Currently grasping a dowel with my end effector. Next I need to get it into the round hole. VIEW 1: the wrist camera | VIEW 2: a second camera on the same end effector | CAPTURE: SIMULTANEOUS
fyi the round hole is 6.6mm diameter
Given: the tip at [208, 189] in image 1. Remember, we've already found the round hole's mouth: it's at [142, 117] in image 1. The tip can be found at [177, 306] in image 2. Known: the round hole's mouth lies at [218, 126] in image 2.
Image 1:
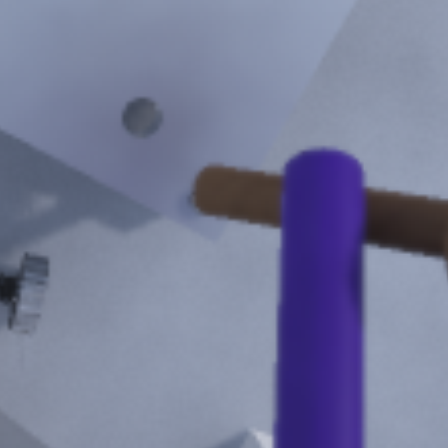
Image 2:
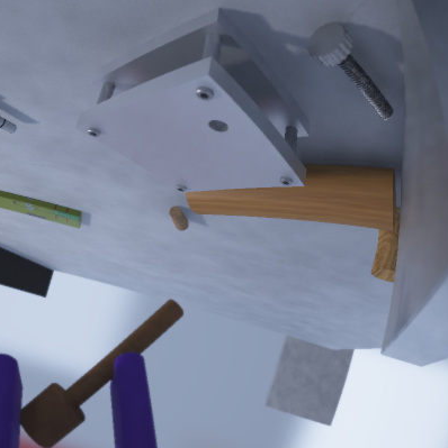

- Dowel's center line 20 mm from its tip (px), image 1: [335, 210]
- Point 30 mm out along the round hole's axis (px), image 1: [170, 146]
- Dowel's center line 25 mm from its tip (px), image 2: [110, 366]
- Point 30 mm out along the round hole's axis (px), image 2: [201, 209]
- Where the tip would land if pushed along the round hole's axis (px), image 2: [219, 125]
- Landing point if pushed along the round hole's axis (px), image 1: [141, 121]
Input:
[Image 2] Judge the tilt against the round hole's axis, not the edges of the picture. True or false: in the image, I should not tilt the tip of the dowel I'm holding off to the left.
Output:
False
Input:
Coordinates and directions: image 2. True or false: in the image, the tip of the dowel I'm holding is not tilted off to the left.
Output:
True
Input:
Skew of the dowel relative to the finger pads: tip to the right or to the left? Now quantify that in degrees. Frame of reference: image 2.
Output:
49 deg right
